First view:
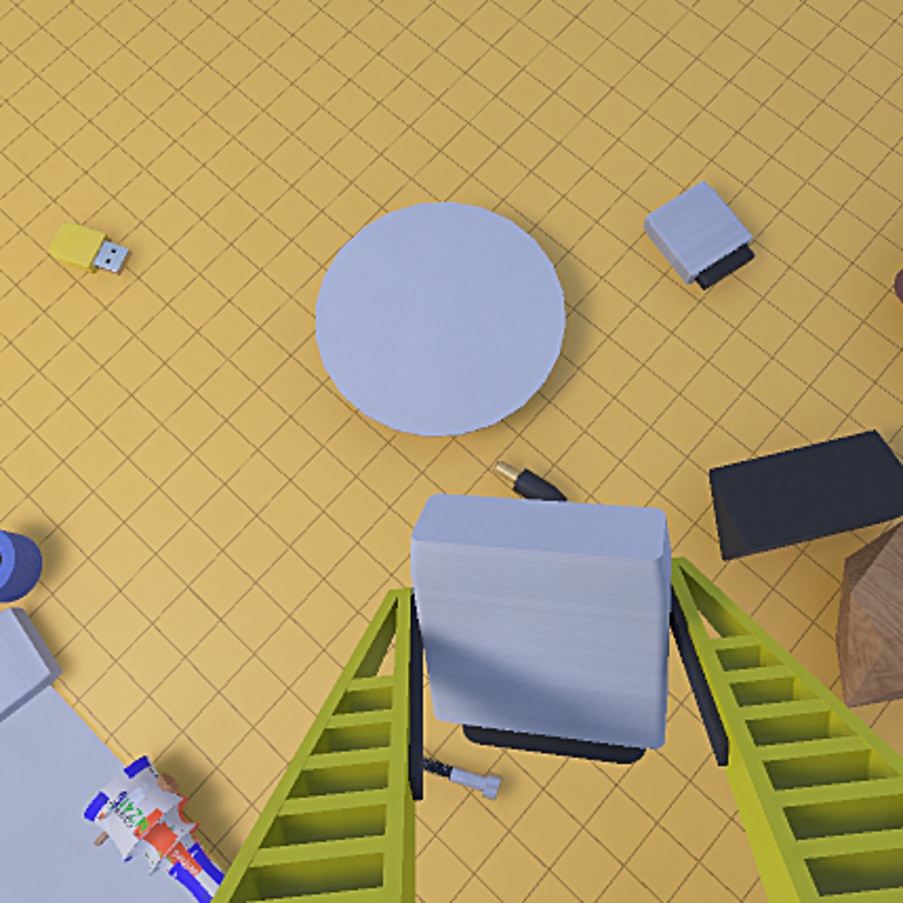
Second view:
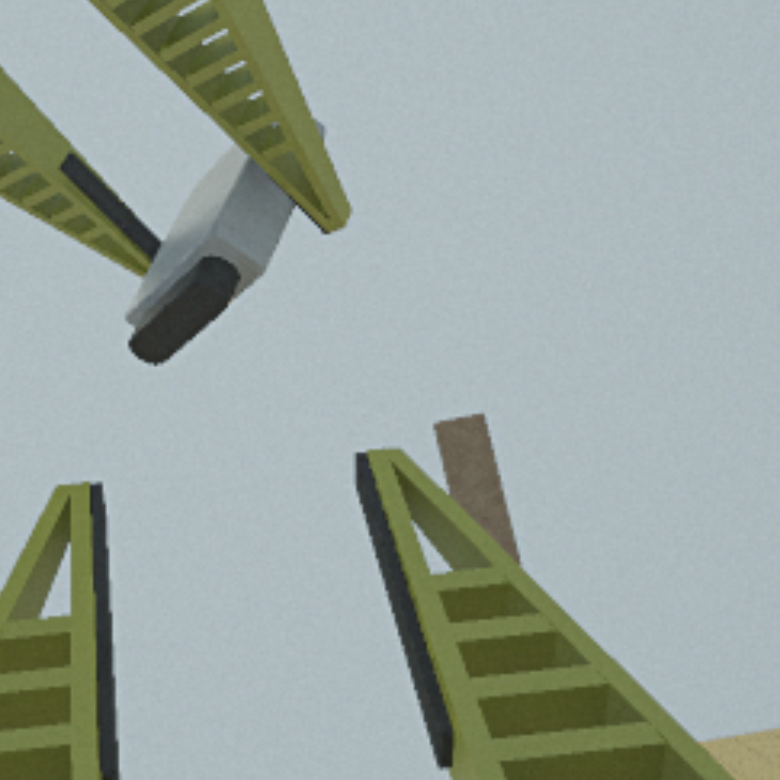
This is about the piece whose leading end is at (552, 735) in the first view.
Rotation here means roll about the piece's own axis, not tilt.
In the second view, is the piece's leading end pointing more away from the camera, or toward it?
Toward
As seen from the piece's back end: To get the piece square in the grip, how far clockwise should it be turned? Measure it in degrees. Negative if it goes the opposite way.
-17
